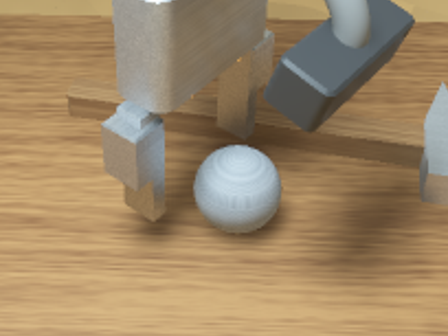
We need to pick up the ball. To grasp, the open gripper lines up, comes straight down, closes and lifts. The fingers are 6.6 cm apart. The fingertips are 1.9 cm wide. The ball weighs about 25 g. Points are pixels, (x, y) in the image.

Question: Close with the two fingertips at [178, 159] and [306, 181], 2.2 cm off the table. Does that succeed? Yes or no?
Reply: Yes
